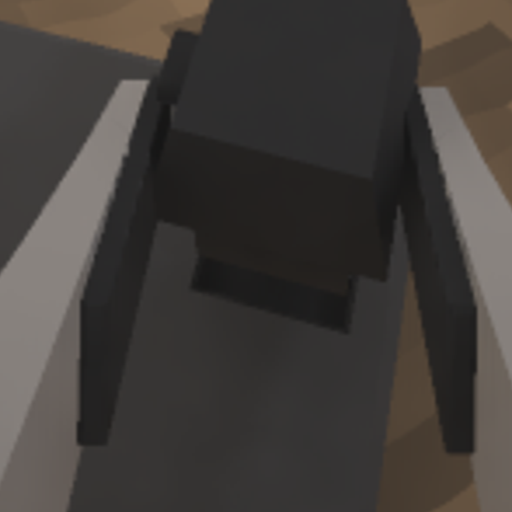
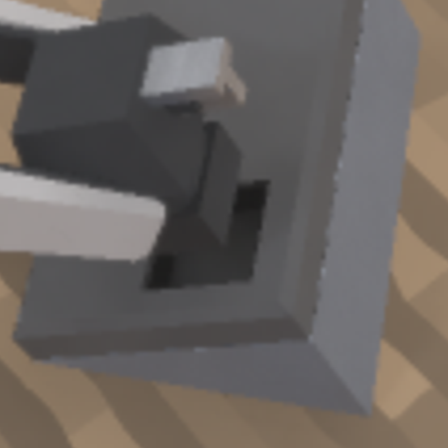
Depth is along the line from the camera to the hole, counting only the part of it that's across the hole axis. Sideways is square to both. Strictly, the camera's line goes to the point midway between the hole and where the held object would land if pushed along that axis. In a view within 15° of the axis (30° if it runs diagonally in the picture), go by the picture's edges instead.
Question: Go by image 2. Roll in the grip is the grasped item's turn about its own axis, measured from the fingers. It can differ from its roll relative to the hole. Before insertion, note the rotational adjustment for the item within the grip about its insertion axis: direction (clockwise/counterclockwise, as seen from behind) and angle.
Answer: Counterclockwise, 13°
